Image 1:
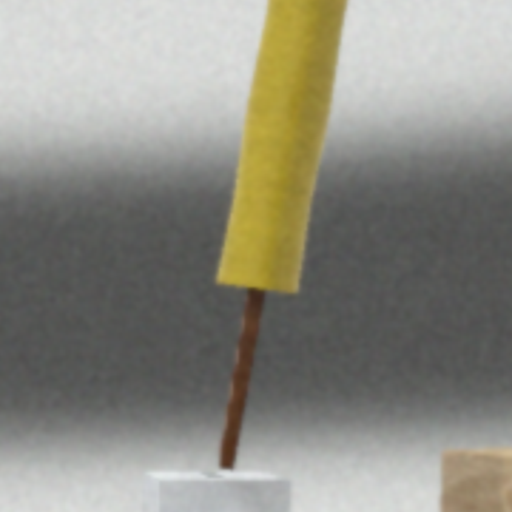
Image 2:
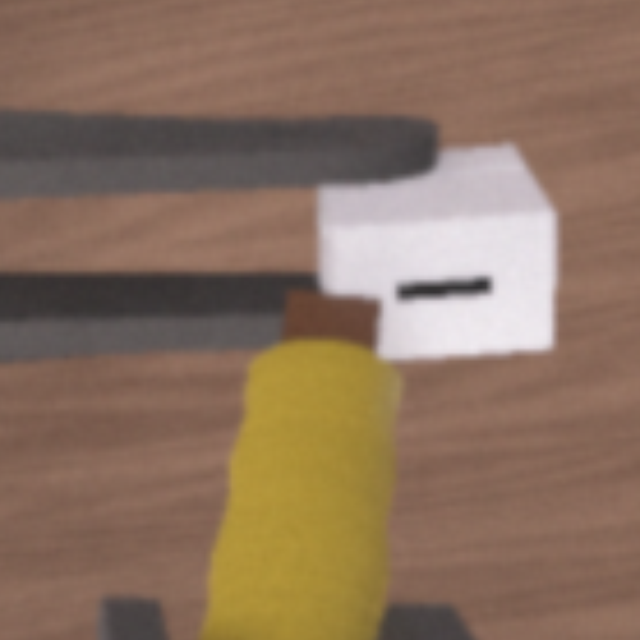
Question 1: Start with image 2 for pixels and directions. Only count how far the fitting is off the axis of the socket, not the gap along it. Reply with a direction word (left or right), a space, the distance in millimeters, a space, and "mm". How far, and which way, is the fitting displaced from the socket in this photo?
left 9 mm
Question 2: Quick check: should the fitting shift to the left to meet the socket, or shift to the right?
It should shift to the right.
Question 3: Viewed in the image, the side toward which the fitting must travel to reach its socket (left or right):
Right
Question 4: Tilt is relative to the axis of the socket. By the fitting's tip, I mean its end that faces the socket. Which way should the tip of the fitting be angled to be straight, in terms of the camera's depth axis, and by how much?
Away from the camera, 6°
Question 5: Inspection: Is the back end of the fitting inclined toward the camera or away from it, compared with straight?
The back end is inclined 6° away from the camera.
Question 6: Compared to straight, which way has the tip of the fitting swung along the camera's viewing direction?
Toward the camera
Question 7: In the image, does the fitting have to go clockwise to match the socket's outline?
No.
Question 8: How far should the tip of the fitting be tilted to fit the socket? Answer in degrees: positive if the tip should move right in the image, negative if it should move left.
-9°
